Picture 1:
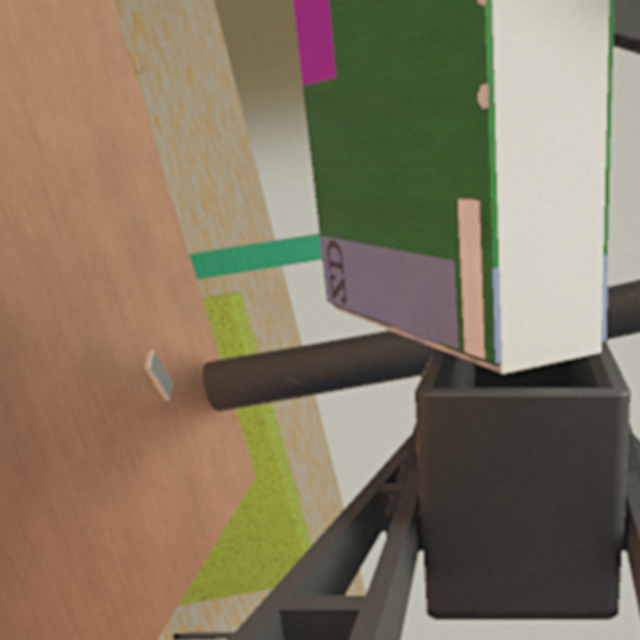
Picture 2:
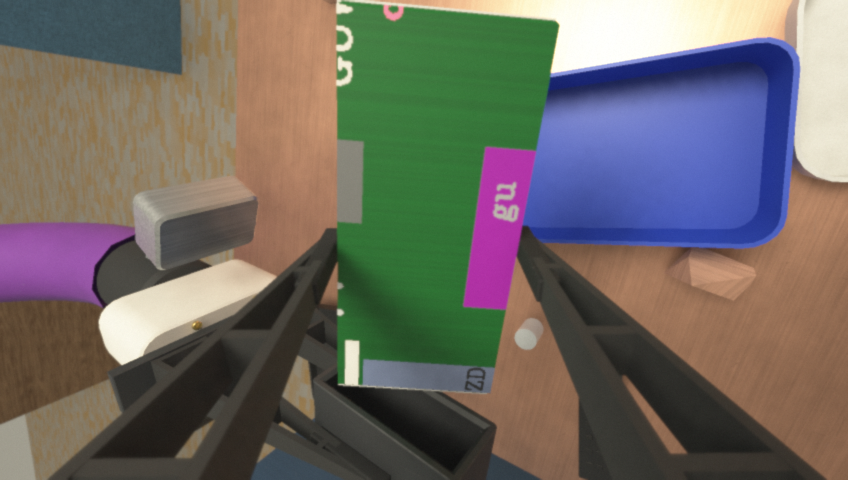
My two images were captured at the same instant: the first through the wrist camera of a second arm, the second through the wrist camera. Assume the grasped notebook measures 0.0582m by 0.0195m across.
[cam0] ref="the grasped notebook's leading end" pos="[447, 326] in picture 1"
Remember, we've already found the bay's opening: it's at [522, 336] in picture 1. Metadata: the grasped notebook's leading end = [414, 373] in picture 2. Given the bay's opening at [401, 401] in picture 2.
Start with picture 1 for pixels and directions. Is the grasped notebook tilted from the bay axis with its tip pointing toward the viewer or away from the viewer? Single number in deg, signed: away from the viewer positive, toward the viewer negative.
+0.4
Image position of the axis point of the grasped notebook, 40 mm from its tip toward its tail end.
[433, 65]
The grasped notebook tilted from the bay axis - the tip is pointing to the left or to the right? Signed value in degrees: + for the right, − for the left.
+0.9
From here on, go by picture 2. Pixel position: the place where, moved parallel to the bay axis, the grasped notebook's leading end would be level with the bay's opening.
[414, 378]
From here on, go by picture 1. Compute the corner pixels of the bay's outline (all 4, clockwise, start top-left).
[472, 305], [572, 305], [601, 385], [443, 385]
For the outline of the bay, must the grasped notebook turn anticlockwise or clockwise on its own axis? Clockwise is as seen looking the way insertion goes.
Clockwise
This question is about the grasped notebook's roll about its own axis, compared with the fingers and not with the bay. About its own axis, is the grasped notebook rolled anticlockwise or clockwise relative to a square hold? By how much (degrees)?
Anticlockwise, 0.1 degrees
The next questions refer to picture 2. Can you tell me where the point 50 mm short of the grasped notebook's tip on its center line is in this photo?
[424, 263]
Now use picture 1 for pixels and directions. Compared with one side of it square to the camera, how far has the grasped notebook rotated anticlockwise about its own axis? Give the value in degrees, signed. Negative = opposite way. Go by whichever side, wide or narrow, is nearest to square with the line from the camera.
+30.0
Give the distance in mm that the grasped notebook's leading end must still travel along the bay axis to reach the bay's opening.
2 mm
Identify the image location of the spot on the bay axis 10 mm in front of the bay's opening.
[522, 278]
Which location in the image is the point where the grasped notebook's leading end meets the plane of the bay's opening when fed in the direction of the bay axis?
[447, 340]
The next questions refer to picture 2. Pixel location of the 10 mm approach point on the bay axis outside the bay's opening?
[402, 381]
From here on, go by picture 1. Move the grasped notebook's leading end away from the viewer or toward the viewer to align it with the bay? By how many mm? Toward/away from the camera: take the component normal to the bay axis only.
Away, 3 mm
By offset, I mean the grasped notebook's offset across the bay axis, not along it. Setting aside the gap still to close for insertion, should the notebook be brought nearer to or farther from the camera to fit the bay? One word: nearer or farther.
farther
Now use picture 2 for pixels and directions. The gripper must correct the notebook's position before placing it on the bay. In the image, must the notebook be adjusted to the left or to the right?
To the left
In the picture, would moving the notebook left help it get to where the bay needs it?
Yes
